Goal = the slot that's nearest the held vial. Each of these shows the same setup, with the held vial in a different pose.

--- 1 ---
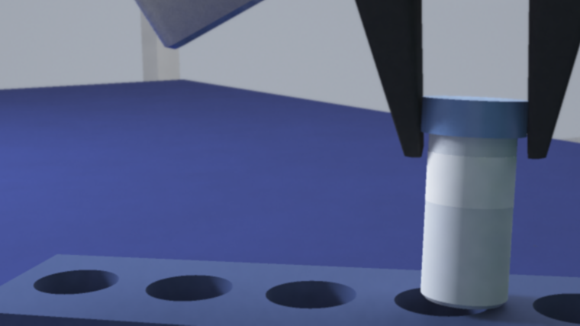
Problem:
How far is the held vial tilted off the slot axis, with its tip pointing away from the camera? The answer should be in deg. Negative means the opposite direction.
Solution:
-3
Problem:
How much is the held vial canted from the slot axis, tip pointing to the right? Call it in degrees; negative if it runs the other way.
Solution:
-3
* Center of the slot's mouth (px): (442, 300)

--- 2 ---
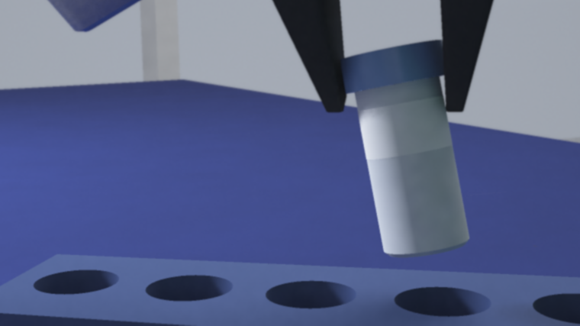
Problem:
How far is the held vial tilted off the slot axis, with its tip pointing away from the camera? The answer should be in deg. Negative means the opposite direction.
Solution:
-5
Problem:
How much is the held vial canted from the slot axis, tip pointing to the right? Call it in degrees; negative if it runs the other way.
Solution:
10
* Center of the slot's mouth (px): (442, 300)

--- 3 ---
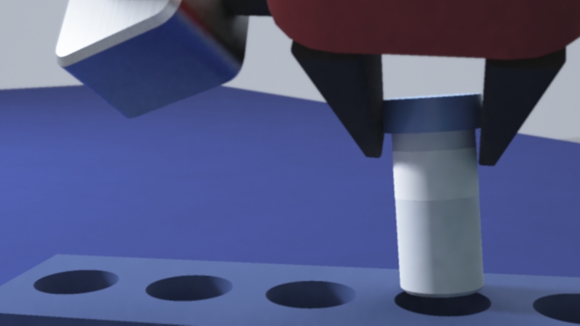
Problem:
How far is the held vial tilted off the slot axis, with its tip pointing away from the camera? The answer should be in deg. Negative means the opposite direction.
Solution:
-4
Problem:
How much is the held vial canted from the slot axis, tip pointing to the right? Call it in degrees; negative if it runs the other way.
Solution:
3
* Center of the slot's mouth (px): (442, 300)

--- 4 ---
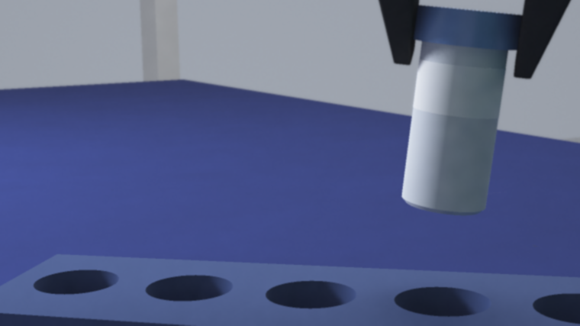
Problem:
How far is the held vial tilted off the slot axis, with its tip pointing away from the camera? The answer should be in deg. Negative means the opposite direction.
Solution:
1
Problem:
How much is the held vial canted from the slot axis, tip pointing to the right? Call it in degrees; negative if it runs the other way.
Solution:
-8
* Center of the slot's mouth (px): (442, 300)
